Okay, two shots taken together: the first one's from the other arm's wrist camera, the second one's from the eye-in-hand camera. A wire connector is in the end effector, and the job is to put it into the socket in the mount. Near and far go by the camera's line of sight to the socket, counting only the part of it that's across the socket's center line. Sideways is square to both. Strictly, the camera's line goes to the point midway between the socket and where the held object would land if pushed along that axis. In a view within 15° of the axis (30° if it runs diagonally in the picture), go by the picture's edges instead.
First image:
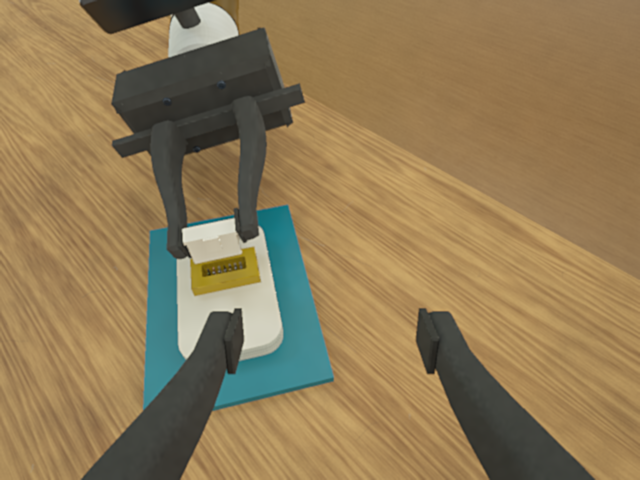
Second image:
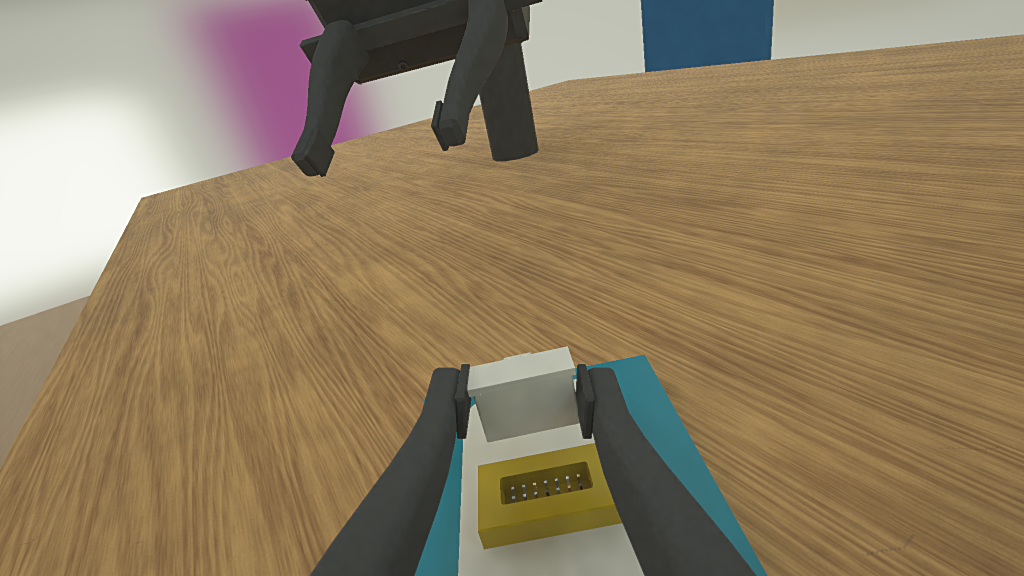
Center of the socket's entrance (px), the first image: (223, 266)
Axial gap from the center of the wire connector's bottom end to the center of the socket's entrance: 18 mm
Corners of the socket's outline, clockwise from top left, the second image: (499, 477), (586, 460), (594, 487), (501, 505)
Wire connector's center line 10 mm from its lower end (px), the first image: (213, 240)
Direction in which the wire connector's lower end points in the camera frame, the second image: [0.19, 0.87, 0.45]
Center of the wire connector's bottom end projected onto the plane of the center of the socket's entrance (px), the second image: (542, 469)
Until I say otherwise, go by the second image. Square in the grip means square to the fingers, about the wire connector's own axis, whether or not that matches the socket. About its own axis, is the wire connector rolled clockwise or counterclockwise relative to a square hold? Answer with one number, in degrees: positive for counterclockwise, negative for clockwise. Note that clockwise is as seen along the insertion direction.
5
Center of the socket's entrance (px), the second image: (545, 482)
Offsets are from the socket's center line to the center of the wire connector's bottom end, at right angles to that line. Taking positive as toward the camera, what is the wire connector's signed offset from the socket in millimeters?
-4 mm
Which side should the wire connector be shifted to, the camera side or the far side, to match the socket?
The camera side, 4 mm.
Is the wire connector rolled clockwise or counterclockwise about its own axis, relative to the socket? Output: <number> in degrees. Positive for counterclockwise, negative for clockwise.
1
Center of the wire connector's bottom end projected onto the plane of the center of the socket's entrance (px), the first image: (224, 272)
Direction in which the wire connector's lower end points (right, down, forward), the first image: [0.03, 0.64, 0.76]
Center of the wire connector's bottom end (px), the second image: (531, 422)
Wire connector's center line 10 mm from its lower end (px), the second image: (524, 391)
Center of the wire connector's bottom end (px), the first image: (217, 252)
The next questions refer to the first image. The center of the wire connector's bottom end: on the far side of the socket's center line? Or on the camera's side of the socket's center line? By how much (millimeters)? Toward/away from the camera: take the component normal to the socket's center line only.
4 mm to the camera's side
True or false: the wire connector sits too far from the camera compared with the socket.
False
